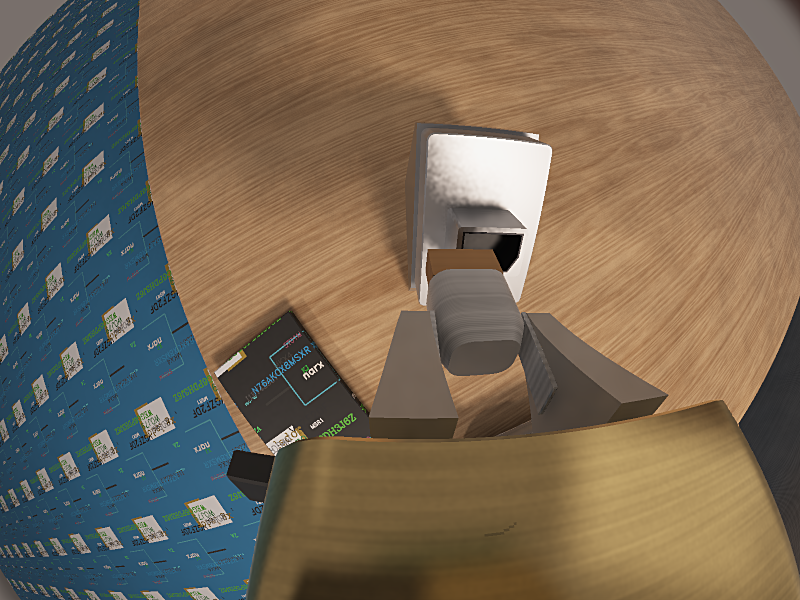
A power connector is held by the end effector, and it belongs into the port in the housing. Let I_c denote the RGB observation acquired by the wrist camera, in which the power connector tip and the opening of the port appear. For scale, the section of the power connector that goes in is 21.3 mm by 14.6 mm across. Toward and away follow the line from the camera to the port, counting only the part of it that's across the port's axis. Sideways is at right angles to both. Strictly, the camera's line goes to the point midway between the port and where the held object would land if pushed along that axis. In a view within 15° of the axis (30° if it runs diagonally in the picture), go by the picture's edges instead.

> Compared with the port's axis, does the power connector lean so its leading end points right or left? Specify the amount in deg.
4 degrees right
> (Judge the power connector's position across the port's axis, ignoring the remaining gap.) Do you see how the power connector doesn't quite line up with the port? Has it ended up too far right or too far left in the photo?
It's ended up too far left.
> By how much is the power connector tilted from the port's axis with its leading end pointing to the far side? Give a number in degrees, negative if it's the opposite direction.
-7
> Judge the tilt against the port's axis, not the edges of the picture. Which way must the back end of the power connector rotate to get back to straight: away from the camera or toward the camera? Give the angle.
Toward the camera, 7°
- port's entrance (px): (491, 253)
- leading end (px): (457, 266)
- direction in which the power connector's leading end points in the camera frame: [-0.06, -0.70, 0.71]
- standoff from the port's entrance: 9.3 mm
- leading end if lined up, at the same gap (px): (499, 265)
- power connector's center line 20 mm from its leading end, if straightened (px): (472, 303)
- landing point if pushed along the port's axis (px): (451, 253)
